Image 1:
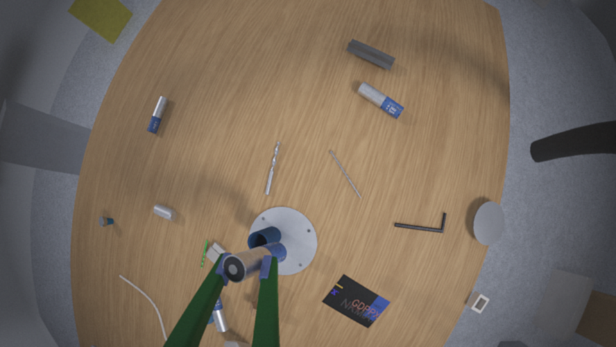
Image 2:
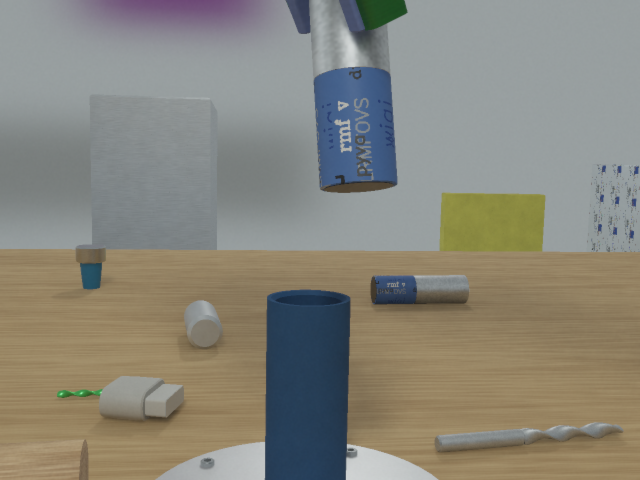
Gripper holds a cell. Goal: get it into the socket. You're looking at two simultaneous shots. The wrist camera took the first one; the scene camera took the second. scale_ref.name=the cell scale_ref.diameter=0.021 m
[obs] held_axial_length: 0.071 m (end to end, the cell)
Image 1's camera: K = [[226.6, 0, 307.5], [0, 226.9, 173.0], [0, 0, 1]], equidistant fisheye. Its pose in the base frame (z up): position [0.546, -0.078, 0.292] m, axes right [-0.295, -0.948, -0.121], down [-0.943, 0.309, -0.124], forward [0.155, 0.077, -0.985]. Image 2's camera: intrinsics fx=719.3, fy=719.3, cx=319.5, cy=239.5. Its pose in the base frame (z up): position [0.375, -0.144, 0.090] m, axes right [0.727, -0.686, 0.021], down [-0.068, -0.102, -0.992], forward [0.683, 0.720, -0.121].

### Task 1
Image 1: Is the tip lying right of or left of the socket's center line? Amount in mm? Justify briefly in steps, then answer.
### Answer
Tip at x=277, y=252, socket at x=257, y=242
Gap along the axis ≈ 36.5 mm
Pushed straight in, it lands at x=285, y=245
Its miss has a component of 27.5 px right
Scale that way ≈ 0.84 px/mm
Offset = 27.5 / 0.84 = 32.7 mm
Final answer: Right, 32.7 mm
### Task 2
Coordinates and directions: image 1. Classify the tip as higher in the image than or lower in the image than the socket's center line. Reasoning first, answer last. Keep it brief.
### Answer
Tip at x=277, y=252, socket at x=257, y=242
Gap along the axis ≈ 36.5 mm
Pushed straight in, it lands at x=285, y=245
Its miss has a component of 1.1 px down in the image
Scale that way ≈ 0.85 px/mm
Offset = 1.1 / 0.85 = 1.3 mm
Final answer: Lower
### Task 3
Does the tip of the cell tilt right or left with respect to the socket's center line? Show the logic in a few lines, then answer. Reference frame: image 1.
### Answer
Tip at x=277, y=252
50 mm back along its center line: x=248, y=263
If it were straight, that would be at x=260, y=265
The difference has a component of 12.3 px left
At about 1.22 px/mm, that's 12.3 / 1.22 = 10.1 mm
Its tail end leans asin(10.1 / 50) = 12° that way, so its tip points right
Final answer: Right
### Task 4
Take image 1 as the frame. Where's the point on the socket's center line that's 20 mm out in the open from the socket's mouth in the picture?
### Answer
x=251, y=245
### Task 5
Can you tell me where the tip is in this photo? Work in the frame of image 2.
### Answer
x=358, y=187
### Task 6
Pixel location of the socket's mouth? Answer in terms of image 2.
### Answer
x=308, y=297
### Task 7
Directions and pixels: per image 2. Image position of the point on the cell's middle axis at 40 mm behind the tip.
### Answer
x=349, y=42
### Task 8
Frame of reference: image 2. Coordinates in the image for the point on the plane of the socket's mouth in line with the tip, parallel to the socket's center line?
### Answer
x=355, y=320
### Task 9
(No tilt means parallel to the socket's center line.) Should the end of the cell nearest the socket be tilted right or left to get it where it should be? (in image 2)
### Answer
left
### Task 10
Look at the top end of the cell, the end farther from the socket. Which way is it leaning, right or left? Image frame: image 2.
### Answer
Left
